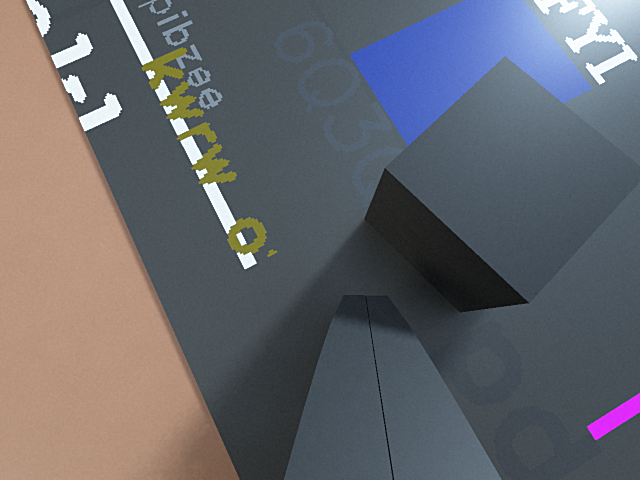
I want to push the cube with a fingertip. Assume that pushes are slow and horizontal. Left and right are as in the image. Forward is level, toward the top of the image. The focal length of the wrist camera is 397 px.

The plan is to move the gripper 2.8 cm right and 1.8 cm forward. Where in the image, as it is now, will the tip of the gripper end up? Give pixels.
(478, 240)

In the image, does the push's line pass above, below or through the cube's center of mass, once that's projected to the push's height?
Below it

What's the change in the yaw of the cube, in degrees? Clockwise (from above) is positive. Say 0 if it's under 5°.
-24

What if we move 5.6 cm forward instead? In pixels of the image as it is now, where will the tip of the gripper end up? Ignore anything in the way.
(357, 96)

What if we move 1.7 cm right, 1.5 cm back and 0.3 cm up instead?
(447, 385)
